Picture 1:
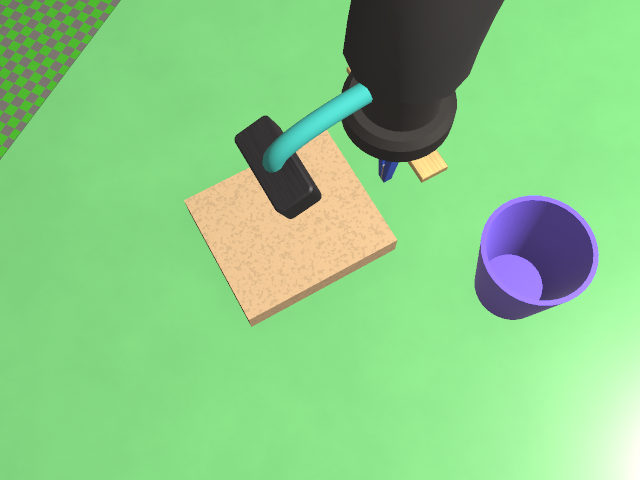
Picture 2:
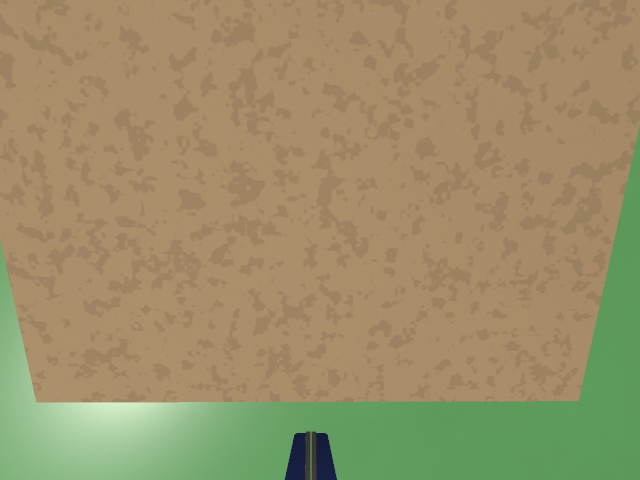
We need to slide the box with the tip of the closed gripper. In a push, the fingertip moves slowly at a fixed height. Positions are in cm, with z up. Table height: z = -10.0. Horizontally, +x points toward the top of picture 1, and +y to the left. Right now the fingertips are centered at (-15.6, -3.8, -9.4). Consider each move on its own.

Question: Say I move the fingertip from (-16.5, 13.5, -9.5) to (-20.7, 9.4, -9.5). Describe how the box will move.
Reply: It slides, and turns counterclockwise by about 20° (seen from above).

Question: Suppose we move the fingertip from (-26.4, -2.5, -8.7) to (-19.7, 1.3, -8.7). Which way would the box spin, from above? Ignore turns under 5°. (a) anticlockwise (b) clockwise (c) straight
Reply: a

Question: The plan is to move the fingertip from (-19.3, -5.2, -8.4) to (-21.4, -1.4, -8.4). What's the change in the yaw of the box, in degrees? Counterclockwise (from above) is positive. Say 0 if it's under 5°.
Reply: -10
